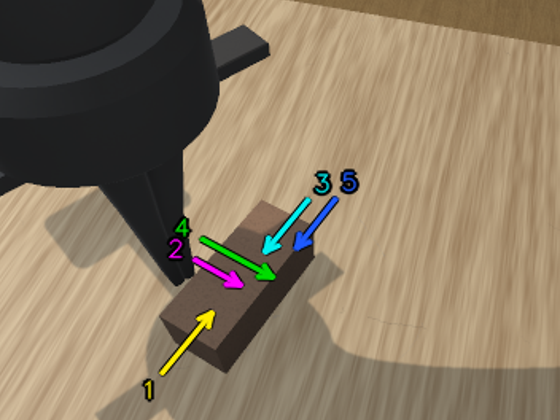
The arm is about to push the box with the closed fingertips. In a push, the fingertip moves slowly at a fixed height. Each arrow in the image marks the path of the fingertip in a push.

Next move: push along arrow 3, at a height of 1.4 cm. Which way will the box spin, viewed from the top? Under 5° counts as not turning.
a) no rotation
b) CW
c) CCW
a
